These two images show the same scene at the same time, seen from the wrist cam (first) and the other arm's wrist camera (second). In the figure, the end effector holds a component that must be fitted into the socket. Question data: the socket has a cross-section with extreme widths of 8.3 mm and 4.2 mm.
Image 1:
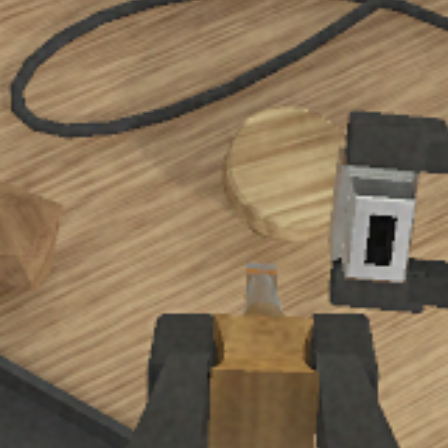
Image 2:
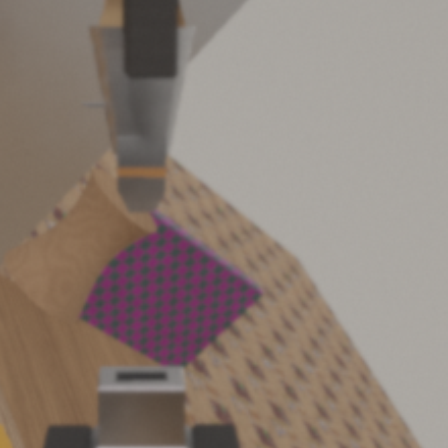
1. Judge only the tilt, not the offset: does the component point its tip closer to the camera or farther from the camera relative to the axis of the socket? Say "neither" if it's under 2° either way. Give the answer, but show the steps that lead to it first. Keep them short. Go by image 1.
If it were straight, the component would be seen about 21° from end-on
It's seen about 21° from end-on
Its rear end leans 21 - 21 = 0°
So: neither

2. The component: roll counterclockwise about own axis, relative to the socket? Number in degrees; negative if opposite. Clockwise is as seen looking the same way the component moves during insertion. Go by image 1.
2

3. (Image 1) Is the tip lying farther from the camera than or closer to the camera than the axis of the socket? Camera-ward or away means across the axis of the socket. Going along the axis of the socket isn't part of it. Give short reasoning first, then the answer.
Image 1: tip at [259, 281], socket at [380, 240]
Image 2: tip at [141, 211], socket at [141, 376]
Let g be the gap along the axis, d the offset away from image 1's camera, and s the offset to the right in image 1
s ≈ -18.5 mm
In image 1 it looks 1.4 mm out along the axis: 0.34 g + 0.93 d + 0.12 s = 1.4
In image 2 it looks 28.0 mm out along the axis: 0.93 g - 0.08 d - 0.35 s = 28.0
Solving: g = 22.8 mm, d = -4.4 mm
So: Closer
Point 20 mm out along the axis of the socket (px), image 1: [392, 286]
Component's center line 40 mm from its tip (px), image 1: [262, 406]
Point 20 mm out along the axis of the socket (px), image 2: [141, 254]
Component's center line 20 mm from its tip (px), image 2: [141, 86]
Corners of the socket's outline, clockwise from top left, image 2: [116, 371], [167, 371], [167, 381], [115, 381]
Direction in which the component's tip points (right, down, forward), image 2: [-0.02, 0.91, 0.41]
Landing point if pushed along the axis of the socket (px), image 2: [141, 338]
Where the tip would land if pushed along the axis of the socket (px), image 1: [259, 229]

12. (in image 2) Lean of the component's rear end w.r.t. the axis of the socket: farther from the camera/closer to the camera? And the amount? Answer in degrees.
0°
